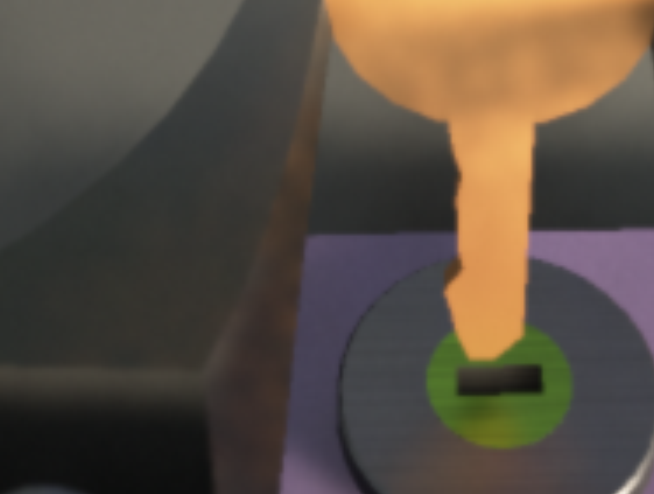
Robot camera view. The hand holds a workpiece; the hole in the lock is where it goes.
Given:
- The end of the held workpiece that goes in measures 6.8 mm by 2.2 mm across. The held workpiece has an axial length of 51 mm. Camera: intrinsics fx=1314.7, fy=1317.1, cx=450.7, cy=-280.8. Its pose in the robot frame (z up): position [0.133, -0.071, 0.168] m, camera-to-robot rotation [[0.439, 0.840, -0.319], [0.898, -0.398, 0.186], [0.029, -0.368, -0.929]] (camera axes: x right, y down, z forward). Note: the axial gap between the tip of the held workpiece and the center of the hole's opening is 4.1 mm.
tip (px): (481, 348)
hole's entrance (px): (499, 380)
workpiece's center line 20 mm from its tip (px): (487, 174)
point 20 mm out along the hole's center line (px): (506, 212)
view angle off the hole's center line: 38°
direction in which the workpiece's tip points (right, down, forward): [-0.01, 0.90, 0.44]
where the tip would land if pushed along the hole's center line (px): (480, 380)
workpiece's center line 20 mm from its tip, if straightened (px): (487, 174)

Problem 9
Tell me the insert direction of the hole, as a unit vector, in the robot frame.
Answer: [0.61, -0.29, -0.74]

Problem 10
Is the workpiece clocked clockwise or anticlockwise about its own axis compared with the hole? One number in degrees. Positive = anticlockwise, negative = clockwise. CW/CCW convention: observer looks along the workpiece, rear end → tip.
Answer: -3

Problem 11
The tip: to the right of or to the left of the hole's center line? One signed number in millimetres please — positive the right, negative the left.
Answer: -2

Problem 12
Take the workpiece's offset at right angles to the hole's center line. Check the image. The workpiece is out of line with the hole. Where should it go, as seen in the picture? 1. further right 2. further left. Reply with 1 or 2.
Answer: 1

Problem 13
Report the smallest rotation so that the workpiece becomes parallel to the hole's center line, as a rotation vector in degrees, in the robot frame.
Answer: [0, 0, 0]

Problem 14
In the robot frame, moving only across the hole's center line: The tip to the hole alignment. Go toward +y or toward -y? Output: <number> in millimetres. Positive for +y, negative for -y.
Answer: +1

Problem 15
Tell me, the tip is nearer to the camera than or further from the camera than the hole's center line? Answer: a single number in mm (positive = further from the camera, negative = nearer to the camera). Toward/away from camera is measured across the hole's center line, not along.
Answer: 0
